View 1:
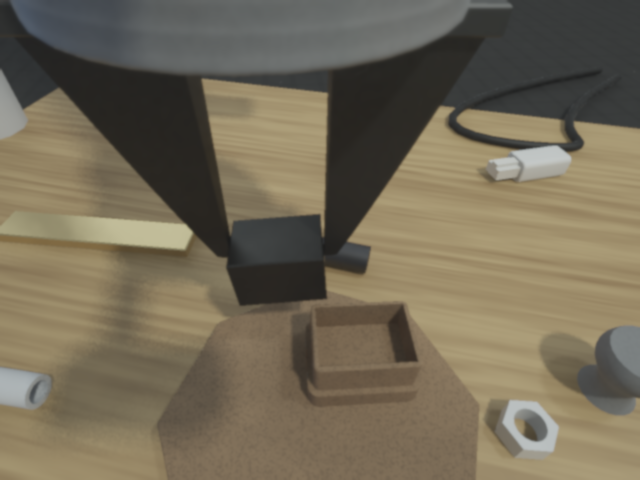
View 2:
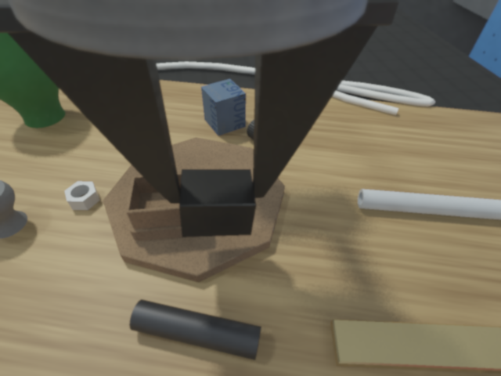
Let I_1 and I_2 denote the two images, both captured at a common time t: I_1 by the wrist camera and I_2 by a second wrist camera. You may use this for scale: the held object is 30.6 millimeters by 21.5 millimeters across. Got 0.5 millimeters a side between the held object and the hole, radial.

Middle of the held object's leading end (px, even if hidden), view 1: [284, 279]
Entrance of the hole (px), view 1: [363, 333]
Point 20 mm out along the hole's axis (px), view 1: [370, 296]
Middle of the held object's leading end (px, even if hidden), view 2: [216, 217]
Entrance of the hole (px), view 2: [163, 190]
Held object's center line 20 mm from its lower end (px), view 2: [217, 188]
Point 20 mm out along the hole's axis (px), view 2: [155, 161]
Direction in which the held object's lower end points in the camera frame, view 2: [-0.10, 0.69, 0.71]
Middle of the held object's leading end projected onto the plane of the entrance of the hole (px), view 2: [216, 221]
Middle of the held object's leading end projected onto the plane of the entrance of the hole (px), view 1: [284, 283]
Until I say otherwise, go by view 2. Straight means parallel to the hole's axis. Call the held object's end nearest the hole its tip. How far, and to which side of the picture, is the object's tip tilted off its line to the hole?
5° to the left
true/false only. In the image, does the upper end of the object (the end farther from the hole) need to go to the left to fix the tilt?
true
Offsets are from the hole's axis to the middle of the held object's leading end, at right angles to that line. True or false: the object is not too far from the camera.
True
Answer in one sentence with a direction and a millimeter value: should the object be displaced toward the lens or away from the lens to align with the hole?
It should be displaced 26.4 mm away from the lens.
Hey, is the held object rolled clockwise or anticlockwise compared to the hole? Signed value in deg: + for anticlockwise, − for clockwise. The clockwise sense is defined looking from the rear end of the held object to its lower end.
-1
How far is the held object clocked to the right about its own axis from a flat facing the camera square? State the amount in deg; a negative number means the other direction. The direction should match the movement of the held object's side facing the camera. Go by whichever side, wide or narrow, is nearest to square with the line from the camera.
+3
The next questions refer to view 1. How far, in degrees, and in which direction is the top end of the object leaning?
5° to the left
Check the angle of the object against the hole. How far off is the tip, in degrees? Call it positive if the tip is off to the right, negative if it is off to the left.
+5°
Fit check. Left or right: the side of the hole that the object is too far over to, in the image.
Left
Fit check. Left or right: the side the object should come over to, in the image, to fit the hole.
Right
